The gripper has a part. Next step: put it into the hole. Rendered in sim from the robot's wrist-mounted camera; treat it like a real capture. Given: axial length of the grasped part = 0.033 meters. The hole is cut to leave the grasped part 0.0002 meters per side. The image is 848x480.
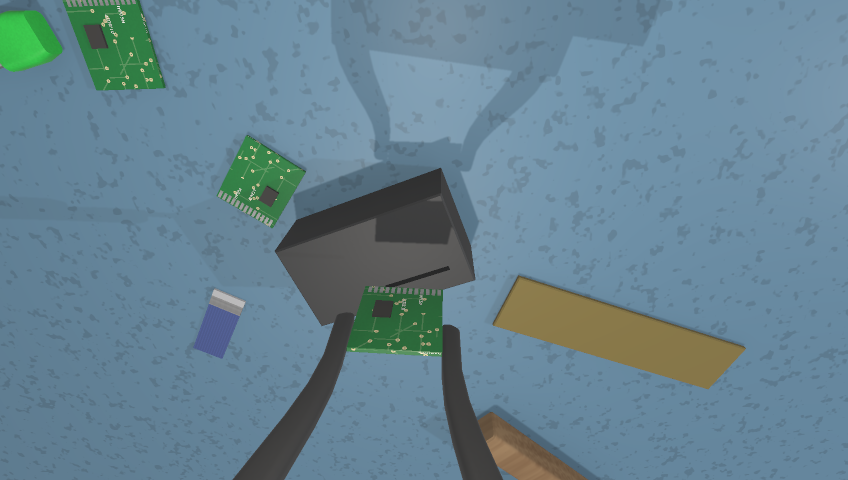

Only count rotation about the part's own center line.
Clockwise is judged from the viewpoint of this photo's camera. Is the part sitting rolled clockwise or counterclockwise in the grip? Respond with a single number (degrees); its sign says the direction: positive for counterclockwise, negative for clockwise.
+6
